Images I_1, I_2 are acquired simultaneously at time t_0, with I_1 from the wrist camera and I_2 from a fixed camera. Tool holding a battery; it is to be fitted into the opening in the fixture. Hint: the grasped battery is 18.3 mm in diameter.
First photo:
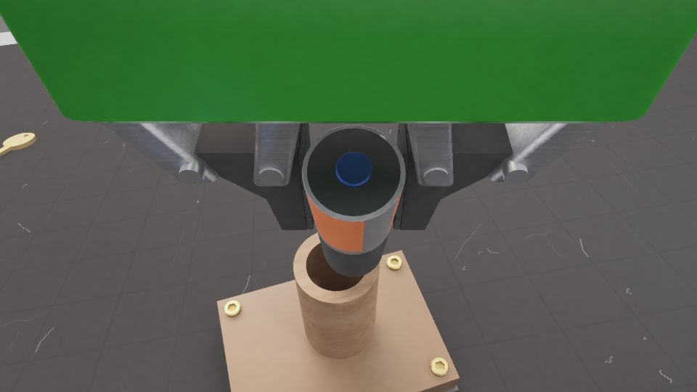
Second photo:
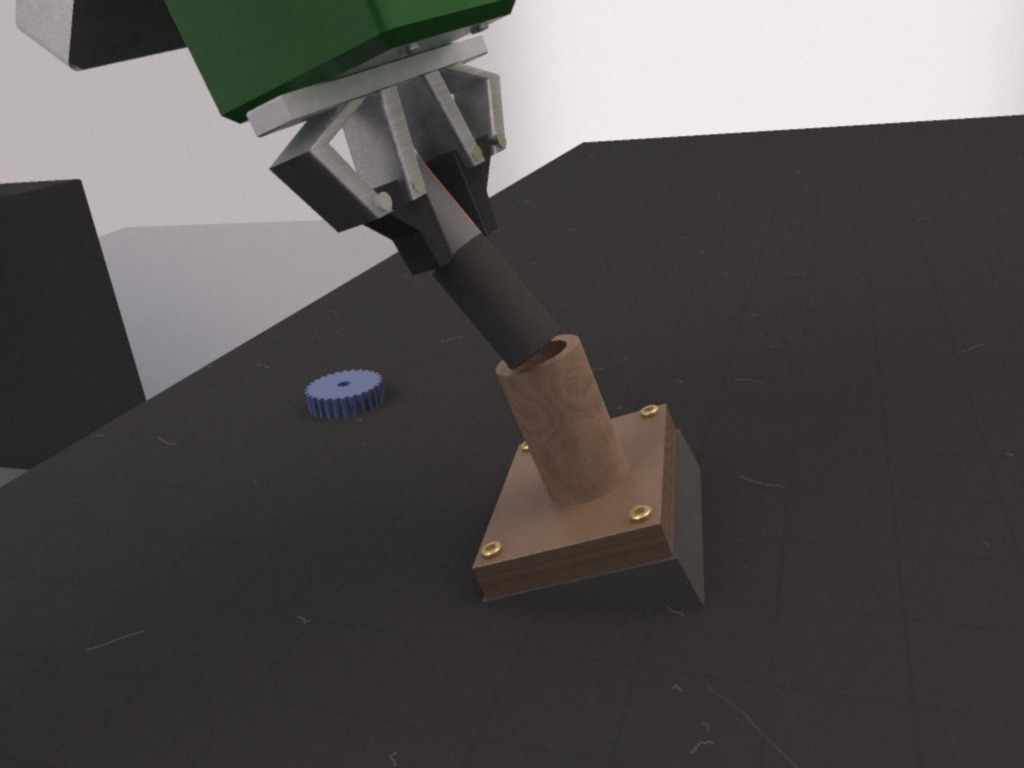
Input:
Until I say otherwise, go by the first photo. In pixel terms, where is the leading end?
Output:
(353, 247)
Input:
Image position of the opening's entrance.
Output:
(336, 263)
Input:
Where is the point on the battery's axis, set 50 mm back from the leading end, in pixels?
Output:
(353, 197)
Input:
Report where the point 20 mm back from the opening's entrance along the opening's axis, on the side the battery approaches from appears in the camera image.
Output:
(334, 225)
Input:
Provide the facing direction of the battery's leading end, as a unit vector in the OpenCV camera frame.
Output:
[0.00, 0.30, 0.95]
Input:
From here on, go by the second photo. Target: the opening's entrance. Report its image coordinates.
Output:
(537, 354)
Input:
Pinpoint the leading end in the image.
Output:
(536, 350)
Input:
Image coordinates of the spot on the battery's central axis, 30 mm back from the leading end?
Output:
(469, 268)
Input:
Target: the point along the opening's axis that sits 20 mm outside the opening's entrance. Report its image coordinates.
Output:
(511, 292)
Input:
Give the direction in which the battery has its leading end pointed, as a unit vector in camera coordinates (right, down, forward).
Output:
[0.64, 0.76, 0.10]
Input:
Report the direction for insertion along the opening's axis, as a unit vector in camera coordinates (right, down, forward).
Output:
[0.37, 0.87, 0.32]
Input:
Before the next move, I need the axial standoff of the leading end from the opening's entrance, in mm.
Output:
3.2 mm
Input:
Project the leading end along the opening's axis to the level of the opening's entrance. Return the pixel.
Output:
(540, 360)
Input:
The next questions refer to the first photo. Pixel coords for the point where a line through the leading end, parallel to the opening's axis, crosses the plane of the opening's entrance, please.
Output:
(353, 252)
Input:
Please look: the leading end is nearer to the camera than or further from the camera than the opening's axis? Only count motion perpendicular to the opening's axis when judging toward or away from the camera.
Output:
Further
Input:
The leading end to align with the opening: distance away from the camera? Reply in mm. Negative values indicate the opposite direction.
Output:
-3.7
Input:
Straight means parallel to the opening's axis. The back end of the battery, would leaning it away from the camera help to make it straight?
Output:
Yes
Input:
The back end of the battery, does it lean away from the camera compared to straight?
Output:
No
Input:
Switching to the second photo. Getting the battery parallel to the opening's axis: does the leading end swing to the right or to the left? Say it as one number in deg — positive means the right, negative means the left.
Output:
-17
